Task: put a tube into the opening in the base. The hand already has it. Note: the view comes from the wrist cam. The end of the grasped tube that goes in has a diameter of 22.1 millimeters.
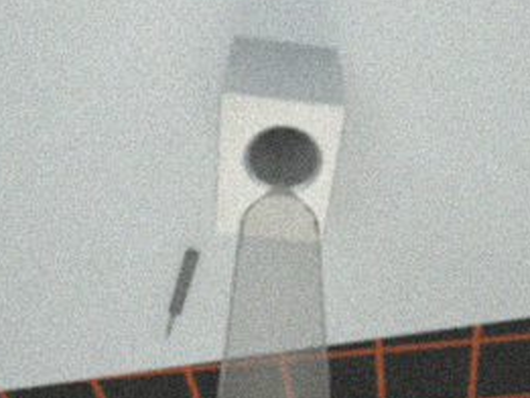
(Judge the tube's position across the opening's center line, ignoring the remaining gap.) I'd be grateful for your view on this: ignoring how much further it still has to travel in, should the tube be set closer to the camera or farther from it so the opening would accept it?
farther

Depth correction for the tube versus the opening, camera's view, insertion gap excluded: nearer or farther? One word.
farther
